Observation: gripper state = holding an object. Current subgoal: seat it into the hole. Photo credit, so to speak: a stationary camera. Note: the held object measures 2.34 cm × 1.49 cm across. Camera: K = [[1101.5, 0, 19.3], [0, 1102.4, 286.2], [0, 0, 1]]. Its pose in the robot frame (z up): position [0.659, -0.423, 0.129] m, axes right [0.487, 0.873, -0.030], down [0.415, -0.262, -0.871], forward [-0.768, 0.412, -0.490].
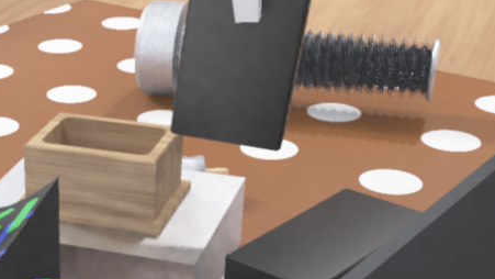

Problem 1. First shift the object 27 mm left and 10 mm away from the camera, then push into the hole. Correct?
Not yet. Swing the object's back end 5.5° left, pivoting on its lower end. Roll it 5.8° clockwise, as seen from its back end. Then make that move, and guide it straight in.

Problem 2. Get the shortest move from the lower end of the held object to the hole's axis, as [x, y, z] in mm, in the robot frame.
[-24.0, -16.0, 0.0]

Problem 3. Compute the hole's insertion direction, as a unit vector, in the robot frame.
[0.00, 0.00, -1.00]

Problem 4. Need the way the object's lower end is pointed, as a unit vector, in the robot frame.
[-0.05, -0.08, -1.00]

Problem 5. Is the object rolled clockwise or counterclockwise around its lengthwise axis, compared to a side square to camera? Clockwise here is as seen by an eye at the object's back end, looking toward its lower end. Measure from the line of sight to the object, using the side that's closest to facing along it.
Clockwise
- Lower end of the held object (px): [228, 131]
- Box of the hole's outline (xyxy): [38, 116, 169, 156]
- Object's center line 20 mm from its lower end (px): [243, 40]
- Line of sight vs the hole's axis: 68.4°
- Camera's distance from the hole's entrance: 25.5 cm
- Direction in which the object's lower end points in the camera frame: [-0.07, 0.87, 0.49]

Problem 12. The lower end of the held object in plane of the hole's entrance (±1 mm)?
No
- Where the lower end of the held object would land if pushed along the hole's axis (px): [226, 154]
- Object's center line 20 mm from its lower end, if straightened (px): [234, 40]
